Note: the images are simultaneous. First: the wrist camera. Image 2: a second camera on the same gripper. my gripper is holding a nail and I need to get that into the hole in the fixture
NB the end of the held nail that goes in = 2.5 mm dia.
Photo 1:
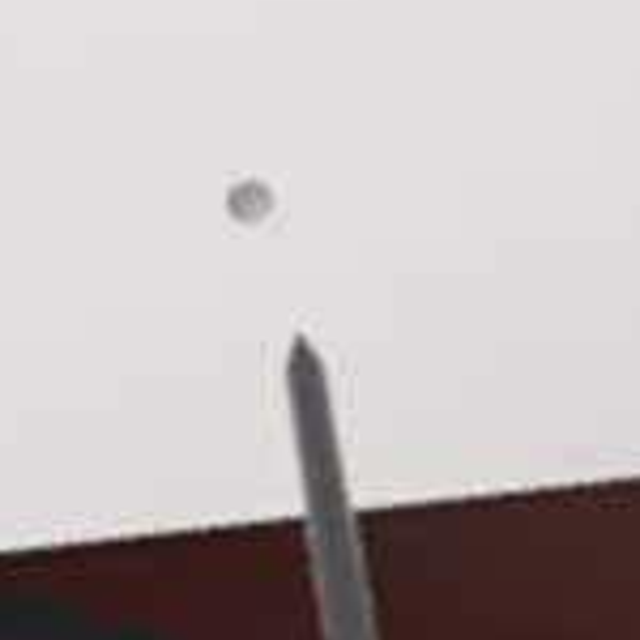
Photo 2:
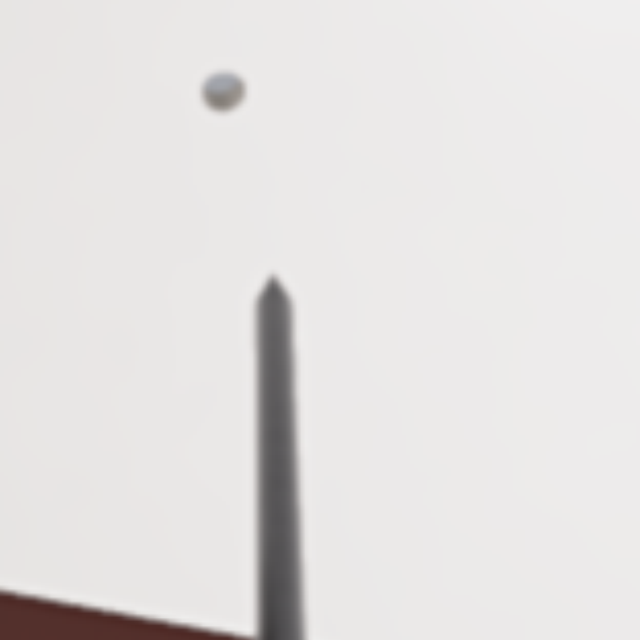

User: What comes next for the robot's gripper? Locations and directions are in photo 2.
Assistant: Tilt the nail's back end 6 deg right and 2 deg to the far side, pivoting on its tip. Shift the nail 2.3 mm to the near side. Then guide it straight in.
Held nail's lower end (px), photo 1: [298, 333]
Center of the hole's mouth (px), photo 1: [249, 201]
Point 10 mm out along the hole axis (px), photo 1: [258, 270]
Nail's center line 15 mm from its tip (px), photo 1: [325, 494]
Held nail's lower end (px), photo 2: [273, 275]
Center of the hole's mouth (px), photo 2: [223, 91]
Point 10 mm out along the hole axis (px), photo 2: [238, 158]
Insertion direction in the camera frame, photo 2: [0.01, -0.52, 0.86]
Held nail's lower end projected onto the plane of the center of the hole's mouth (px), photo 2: [236, 119]
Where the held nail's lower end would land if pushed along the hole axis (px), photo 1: [274, 177]
